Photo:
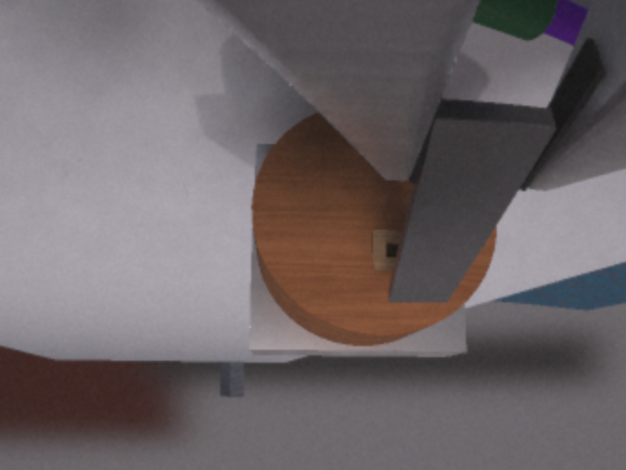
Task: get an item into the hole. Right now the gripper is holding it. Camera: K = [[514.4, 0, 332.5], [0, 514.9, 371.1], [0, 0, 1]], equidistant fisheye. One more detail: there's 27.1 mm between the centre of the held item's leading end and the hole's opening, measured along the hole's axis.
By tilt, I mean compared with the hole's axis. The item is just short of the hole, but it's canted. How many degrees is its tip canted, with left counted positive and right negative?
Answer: -8°
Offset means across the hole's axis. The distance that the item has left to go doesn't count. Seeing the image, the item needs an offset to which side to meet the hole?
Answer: The right
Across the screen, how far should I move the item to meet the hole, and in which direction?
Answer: 6.1 mm to the right
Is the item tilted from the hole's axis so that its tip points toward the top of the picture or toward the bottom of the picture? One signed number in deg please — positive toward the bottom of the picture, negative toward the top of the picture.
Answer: 6
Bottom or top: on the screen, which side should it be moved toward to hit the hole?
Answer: top
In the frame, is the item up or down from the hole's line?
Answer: It's down from the line in the frame.
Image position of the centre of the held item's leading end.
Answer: (417, 296)
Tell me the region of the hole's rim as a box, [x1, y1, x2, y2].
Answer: [386, 243, 436, 258]
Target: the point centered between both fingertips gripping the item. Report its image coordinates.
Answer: (467, 171)
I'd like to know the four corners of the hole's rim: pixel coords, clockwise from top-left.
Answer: (386, 243), (436, 245), (436, 258), (387, 256)
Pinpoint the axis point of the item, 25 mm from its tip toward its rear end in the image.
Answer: (432, 262)
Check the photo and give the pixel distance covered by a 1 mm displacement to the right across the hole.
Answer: 3.0
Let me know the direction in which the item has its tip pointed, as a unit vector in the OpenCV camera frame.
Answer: [0.03, 0.15, 0.99]
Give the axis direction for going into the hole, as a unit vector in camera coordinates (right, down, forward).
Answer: [-0.10, 0.04, 0.99]
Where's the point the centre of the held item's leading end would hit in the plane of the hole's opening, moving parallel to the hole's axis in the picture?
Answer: (394, 312)
